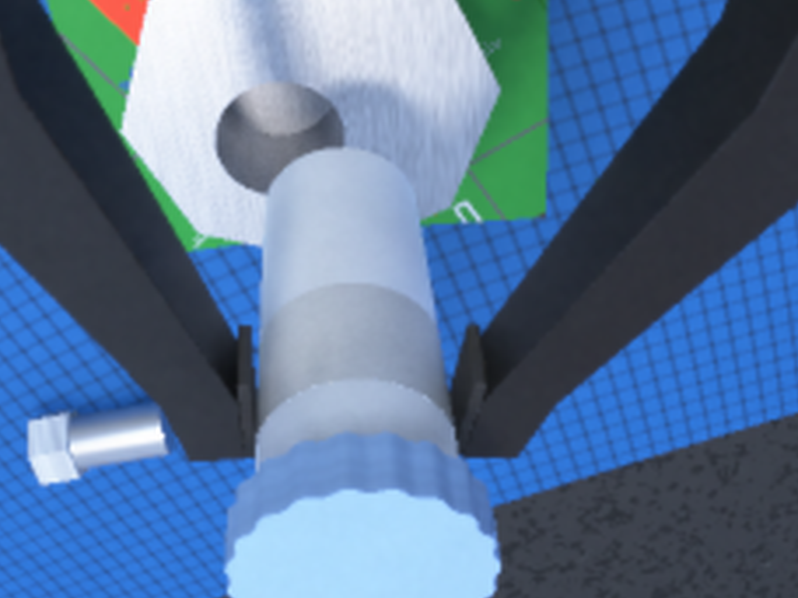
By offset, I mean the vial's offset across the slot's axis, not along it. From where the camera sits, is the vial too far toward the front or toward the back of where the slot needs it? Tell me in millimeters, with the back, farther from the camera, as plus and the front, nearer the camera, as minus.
-2 mm
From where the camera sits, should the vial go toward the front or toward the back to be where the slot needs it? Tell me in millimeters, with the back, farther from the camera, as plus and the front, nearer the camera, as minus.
+2 mm
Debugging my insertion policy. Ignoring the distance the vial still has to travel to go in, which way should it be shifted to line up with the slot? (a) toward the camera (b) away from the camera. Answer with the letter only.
b
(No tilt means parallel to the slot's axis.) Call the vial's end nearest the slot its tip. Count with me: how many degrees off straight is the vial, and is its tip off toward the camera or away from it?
5 degrees, toward the camera.
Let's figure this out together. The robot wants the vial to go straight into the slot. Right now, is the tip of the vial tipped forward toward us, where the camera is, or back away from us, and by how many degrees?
Forward toward us, 5 degrees.
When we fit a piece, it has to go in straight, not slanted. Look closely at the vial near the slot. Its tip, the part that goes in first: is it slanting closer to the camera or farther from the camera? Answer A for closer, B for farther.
A
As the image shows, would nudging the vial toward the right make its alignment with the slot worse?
Yes
